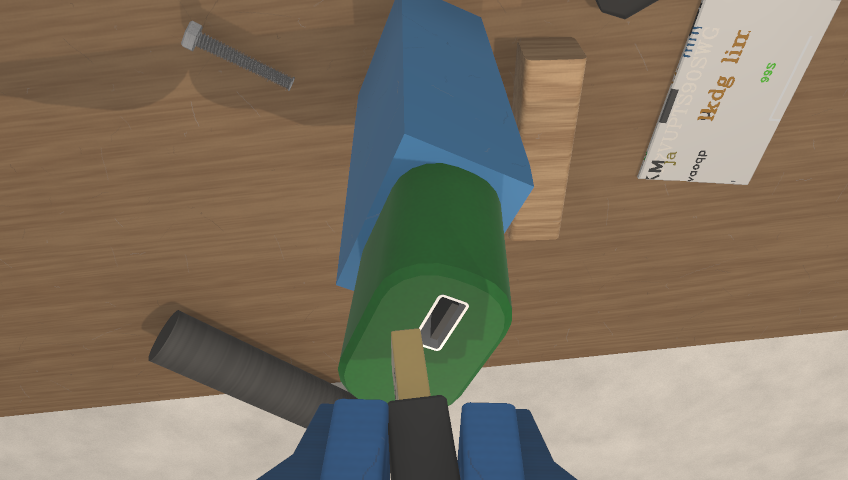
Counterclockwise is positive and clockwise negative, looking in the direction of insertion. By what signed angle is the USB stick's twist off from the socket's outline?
+22°
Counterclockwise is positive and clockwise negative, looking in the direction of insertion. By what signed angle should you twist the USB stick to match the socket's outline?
-22°
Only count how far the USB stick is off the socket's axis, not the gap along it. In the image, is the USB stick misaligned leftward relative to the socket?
Yes
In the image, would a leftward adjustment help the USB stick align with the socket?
No
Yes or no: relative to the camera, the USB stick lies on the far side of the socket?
No
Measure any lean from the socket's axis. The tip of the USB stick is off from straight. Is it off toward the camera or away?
toward
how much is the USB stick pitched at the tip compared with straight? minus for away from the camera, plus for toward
+13°
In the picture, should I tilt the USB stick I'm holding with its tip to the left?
No
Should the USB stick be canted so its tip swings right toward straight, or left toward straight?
Right
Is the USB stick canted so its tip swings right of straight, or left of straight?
Left
